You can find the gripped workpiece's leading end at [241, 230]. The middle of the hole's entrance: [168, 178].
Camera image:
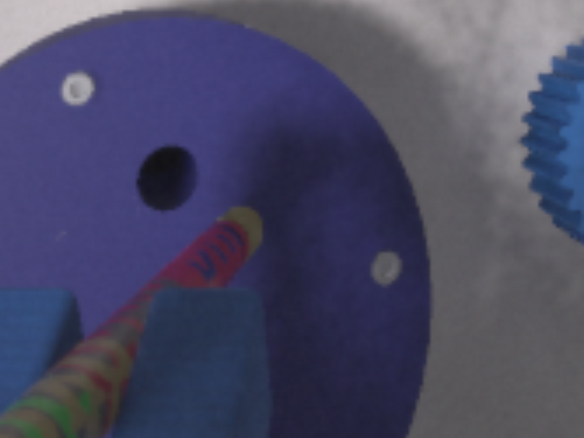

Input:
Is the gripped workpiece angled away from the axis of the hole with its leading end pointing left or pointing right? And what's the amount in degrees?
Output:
Right, 18°
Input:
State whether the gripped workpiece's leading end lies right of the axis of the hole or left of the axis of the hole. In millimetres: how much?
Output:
Right, 11 mm
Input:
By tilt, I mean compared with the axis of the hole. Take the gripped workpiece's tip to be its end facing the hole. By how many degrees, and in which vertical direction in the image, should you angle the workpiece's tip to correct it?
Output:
3° up
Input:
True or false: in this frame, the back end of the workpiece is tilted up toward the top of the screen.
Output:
True
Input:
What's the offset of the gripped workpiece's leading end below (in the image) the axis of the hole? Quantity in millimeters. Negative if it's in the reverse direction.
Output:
7
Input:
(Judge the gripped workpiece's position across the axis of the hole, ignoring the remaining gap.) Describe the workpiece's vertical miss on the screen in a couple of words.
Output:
Too far down
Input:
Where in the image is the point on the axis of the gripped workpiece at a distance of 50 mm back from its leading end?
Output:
[151, 325]
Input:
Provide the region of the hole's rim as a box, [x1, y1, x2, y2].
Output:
[136, 145, 198, 211]
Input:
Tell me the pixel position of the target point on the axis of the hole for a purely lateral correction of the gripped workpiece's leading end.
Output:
[170, 185]
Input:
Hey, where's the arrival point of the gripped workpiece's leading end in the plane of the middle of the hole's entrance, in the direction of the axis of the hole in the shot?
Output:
[235, 221]
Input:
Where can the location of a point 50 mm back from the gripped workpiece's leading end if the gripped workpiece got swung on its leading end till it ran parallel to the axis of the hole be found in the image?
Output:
[301, 341]
